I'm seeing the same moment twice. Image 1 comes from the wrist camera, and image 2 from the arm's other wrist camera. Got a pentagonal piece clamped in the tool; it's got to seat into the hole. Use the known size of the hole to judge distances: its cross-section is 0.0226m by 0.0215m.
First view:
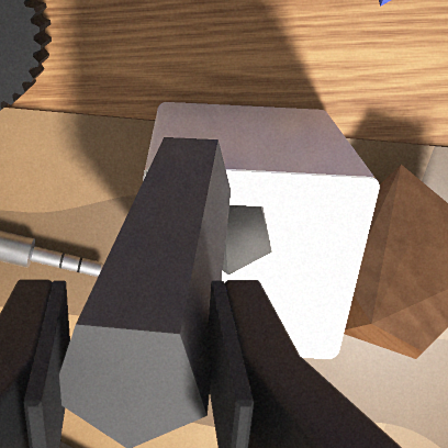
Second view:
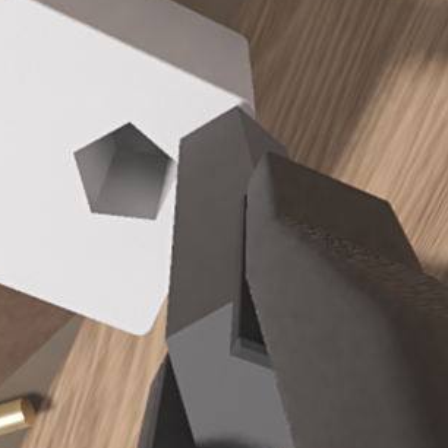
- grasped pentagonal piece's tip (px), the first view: (189, 174)
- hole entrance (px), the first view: (233, 237)
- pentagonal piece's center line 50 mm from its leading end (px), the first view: (164, 260)
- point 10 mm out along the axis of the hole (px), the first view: (235, 253)
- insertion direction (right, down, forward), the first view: [0.08, -0.52, 0.85]
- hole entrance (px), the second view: (126, 175)
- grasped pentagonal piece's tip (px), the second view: (231, 160)
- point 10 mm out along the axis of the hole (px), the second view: (120, 192)
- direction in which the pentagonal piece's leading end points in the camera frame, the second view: [-0.08, -0.39, 0.92]
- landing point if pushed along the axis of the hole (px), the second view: (231, 156)
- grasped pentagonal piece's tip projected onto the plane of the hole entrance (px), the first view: (189, 171)

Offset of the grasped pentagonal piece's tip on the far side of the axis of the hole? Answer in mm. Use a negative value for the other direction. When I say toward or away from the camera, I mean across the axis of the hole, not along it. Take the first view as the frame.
-20.1

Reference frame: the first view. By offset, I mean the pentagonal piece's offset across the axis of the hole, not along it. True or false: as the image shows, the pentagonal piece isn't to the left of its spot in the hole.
False

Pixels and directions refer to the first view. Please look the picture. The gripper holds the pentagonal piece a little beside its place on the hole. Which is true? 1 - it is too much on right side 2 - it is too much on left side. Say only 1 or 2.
2

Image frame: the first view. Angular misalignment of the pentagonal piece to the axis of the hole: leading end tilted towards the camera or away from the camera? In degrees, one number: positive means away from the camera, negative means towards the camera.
+1

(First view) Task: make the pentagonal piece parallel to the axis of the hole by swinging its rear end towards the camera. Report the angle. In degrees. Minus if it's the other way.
-1

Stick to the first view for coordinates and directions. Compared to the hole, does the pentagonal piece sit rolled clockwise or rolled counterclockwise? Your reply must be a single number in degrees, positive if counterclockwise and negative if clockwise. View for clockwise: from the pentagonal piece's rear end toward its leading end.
+2

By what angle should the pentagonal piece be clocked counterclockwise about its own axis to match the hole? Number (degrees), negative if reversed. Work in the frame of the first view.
-2

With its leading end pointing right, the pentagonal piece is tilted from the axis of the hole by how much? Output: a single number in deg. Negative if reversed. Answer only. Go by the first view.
+5

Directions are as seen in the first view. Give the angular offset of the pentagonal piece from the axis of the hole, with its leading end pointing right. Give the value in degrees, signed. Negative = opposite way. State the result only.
+5

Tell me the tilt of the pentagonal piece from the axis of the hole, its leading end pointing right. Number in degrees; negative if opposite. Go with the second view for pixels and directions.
-1

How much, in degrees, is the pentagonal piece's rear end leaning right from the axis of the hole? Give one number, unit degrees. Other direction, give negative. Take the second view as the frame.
+1
